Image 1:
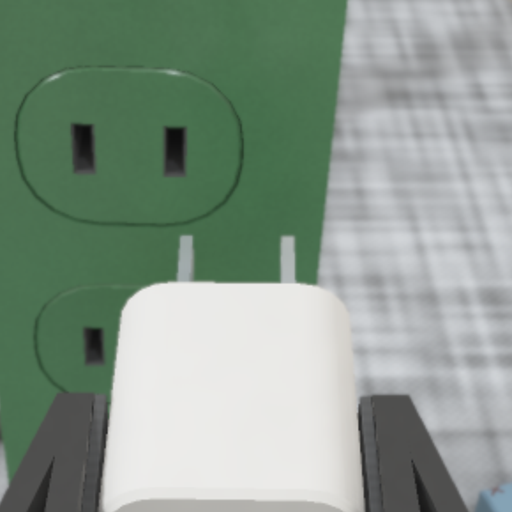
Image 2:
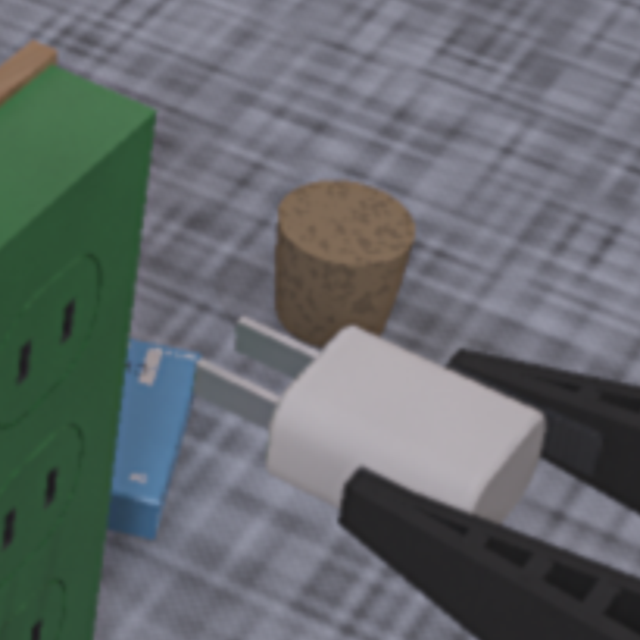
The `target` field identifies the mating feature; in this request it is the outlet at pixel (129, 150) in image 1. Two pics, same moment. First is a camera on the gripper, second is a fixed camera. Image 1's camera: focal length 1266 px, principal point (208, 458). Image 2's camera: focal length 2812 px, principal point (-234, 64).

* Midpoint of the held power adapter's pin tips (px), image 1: (237, 254)
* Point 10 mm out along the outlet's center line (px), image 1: (124, 192)
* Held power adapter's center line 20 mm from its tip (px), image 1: (234, 358)
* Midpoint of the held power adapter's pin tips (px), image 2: (216, 353)
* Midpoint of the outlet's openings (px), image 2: (46, 341)
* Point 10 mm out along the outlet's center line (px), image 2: (100, 367)
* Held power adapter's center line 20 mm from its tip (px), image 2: (327, 407)
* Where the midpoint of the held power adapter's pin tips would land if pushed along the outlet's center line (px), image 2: (97, 296)
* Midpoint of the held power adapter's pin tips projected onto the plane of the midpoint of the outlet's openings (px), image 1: (237, 157)

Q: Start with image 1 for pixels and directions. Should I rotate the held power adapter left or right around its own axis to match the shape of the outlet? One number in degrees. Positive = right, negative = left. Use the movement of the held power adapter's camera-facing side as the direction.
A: 2

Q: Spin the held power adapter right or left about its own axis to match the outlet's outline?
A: Right

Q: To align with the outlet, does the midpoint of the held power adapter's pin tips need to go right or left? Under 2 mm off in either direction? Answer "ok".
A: Left

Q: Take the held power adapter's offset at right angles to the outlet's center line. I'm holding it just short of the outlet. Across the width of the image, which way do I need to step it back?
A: To the left.

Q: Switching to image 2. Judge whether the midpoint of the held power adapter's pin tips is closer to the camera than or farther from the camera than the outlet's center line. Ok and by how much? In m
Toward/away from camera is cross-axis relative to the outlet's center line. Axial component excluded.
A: 0.0113 m farther

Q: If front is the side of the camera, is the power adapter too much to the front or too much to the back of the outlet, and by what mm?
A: Too much to the back, 11.3 mm.
